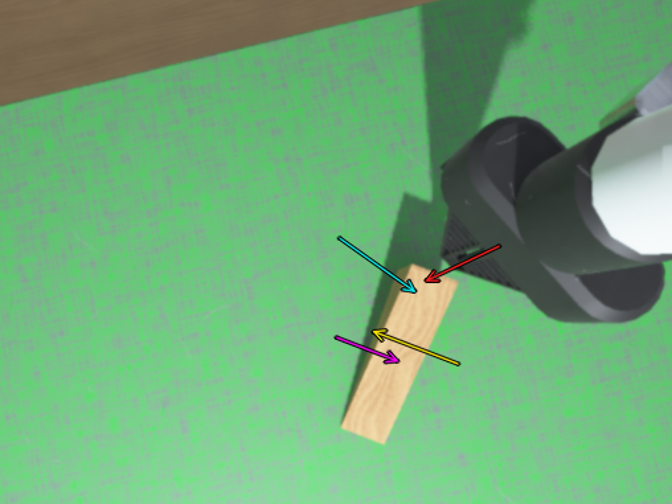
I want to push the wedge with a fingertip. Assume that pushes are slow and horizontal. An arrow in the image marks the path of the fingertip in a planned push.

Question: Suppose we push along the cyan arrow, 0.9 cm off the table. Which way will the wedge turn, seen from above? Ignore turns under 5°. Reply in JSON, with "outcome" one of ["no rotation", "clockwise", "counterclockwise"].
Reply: {"outcome": "clockwise"}
